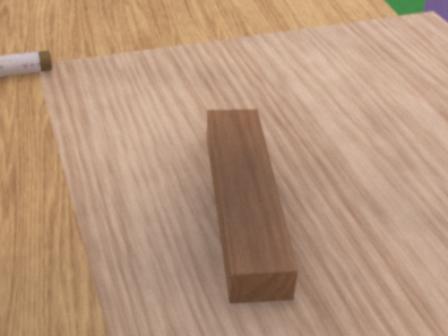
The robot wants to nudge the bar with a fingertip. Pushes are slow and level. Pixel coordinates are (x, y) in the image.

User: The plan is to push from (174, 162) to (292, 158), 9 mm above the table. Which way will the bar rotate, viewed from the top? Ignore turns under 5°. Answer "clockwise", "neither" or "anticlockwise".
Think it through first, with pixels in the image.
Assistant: In the image, it goes mostly right.
The center of mass is at (245, 193). Projected to the push's height, it's at (244, 198).
The push's line passes above the center of mass.
Pushing right, above the center of mass, turns it clockwise.
Answer: clockwise
